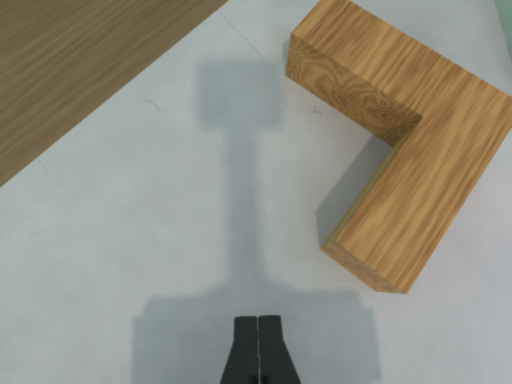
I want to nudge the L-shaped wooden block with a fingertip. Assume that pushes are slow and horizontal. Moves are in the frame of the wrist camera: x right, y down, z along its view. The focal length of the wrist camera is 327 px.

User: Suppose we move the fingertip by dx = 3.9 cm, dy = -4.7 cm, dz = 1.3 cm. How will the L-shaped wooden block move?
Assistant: It slides along with almost no turn.

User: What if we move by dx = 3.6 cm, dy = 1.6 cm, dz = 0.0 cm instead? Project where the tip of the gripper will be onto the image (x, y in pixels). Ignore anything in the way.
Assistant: (354, 366)
